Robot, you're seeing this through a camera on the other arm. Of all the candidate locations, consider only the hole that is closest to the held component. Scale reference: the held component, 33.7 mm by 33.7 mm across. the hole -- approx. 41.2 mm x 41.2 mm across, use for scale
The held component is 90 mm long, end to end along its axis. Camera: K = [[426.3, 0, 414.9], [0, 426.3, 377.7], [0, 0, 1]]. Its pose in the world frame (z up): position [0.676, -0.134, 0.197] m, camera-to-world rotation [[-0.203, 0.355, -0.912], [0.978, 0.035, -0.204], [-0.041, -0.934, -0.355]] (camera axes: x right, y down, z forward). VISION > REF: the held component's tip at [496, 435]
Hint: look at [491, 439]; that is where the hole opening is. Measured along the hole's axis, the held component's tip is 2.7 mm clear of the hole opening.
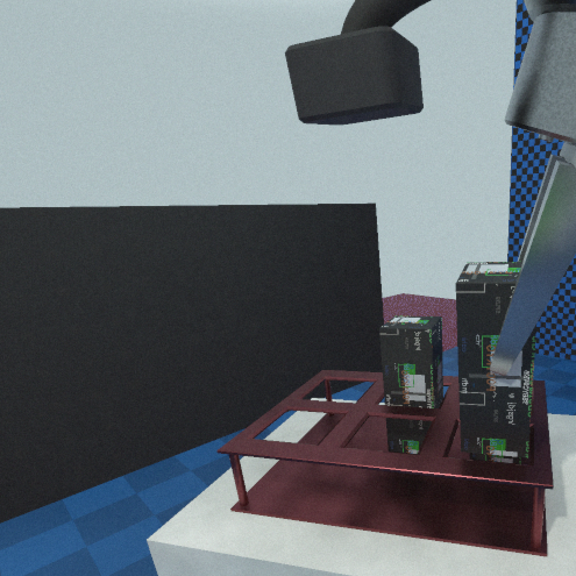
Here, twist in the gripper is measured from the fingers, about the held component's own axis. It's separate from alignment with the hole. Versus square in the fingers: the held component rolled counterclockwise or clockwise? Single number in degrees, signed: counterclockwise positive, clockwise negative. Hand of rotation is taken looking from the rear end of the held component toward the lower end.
0
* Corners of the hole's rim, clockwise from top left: [459, 420], [530, 425], [530, 463], [447, 455]
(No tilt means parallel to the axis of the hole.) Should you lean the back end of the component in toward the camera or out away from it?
away
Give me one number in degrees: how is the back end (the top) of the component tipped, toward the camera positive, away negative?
+8°
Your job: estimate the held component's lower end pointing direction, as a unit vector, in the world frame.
[-0.14, 0.01, -0.99]
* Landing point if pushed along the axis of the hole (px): [496, 440]
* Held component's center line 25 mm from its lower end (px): [497, 396]
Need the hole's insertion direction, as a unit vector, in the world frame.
[0.00, 0.00, -1.00]
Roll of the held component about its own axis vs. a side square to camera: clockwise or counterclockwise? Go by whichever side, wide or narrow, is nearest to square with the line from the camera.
Clockwise
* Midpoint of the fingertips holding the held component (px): [500, 353]
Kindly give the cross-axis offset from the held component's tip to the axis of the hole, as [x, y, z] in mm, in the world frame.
[0.1, -2.8, 0.0]
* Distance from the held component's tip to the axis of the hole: 3 mm
